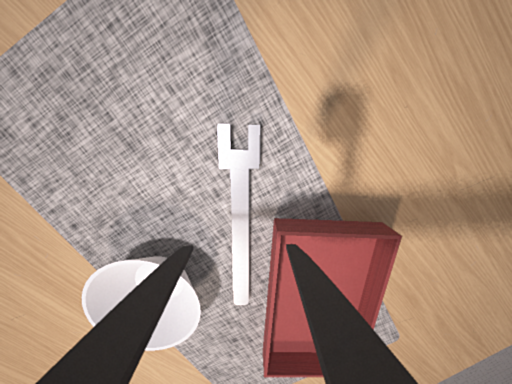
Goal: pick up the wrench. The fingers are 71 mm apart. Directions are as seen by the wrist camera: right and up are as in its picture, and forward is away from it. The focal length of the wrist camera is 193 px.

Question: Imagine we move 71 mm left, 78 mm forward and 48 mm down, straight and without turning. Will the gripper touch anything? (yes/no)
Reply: yes

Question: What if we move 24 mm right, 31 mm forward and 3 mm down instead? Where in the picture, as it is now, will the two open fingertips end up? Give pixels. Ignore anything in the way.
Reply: [230, 241] and [306, 239]

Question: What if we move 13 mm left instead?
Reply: [176, 247] and [269, 245]

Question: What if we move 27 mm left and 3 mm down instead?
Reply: [157, 251] and [250, 249]
